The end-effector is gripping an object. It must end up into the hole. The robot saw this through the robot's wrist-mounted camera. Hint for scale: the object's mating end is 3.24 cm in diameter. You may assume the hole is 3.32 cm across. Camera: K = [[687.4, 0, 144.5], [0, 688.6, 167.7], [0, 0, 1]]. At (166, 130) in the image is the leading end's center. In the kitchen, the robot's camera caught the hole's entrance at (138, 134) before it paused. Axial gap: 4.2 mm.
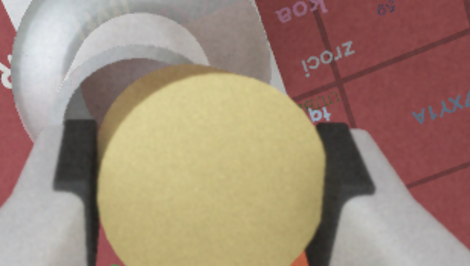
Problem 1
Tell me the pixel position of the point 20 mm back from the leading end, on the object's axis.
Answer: (184, 152)
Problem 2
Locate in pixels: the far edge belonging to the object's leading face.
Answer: (168, 186)
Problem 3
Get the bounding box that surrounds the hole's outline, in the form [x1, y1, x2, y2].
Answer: [62, 58, 215, 204]
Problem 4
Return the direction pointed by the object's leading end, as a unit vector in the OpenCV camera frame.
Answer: [-0.13, -0.25, 0.96]
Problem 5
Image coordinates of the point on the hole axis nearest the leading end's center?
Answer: (138, 140)
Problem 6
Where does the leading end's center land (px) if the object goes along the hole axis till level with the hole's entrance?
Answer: (166, 124)
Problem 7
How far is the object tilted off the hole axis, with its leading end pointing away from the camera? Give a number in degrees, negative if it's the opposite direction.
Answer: 6
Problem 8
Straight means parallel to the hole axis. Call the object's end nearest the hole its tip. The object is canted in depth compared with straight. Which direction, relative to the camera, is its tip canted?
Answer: Away from the camera
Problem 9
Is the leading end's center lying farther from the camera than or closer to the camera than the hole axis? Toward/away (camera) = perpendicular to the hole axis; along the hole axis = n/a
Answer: Closer
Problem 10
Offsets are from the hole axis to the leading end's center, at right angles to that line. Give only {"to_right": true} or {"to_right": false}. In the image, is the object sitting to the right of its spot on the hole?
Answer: {"to_right": true}
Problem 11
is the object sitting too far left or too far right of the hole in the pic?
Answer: too far right
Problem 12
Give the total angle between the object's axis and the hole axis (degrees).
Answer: 10
